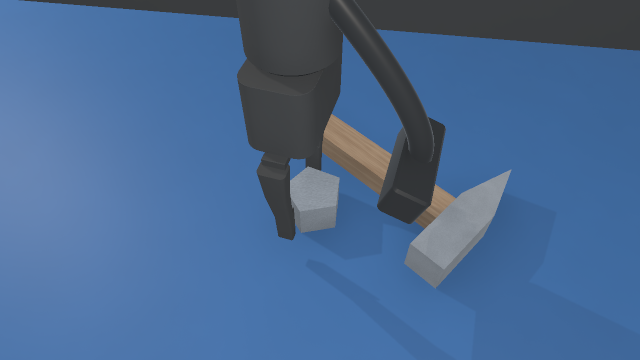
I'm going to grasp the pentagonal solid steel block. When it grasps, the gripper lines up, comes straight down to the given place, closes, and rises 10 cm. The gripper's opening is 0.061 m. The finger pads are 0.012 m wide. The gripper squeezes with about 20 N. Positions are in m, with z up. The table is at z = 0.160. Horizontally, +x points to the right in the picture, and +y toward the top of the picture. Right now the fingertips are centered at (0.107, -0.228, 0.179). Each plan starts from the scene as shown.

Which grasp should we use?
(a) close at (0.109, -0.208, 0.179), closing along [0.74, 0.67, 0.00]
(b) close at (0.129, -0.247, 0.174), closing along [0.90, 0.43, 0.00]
(a)
